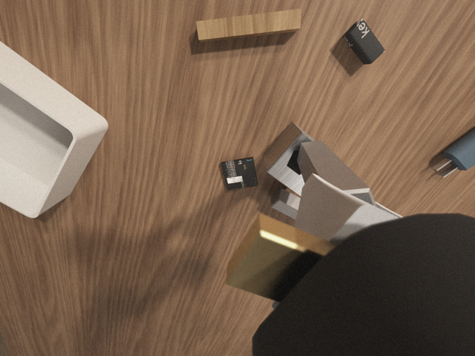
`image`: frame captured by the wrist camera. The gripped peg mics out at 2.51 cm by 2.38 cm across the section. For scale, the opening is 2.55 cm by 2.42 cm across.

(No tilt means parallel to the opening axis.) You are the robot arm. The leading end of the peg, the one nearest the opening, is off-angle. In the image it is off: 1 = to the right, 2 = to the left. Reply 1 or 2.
1

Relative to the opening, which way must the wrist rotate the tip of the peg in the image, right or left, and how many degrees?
Left, 7 degrees

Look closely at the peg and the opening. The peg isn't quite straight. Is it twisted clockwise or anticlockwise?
anticlockwise

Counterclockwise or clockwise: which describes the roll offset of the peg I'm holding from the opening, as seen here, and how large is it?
Counterclockwise, 12°.

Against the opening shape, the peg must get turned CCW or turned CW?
CW

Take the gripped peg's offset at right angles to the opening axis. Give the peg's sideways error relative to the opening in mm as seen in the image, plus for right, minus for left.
+6.3 mm

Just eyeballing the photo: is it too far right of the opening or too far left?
It's too far right.

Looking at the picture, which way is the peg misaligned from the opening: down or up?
Up

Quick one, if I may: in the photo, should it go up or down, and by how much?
Down, 9.5 mm

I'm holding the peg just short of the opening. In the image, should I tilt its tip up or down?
Up

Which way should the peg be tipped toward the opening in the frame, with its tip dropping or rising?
rising

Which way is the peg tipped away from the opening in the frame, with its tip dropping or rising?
dropping
